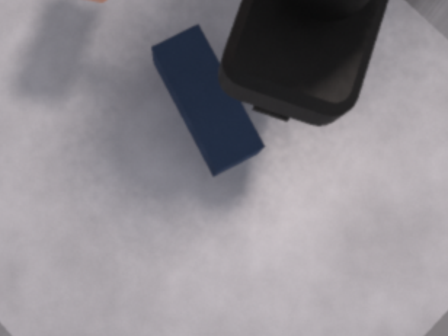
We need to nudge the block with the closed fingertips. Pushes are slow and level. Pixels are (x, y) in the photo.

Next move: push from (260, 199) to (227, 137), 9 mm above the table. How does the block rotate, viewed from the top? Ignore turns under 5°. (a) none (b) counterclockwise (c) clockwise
a

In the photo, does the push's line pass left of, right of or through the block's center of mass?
Through it

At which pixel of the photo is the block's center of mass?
(206, 102)

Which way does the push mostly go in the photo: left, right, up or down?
up
